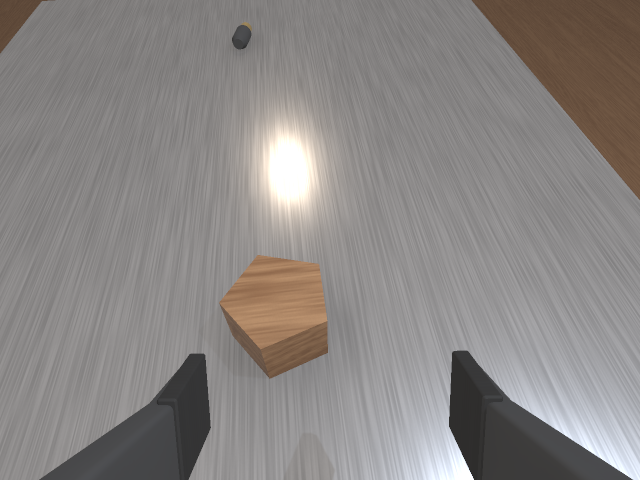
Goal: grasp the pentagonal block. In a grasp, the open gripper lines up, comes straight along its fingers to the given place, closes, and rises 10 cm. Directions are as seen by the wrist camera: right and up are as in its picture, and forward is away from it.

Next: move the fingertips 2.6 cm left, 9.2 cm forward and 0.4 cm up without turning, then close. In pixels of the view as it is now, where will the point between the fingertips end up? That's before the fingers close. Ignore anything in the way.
(276, 320)

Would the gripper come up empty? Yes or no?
No

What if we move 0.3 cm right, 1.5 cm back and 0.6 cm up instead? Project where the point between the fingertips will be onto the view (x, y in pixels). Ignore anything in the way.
(341, 387)

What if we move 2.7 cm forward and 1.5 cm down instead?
(327, 403)

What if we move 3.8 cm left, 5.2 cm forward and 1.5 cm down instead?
(239, 381)

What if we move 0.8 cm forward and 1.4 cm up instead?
(328, 339)
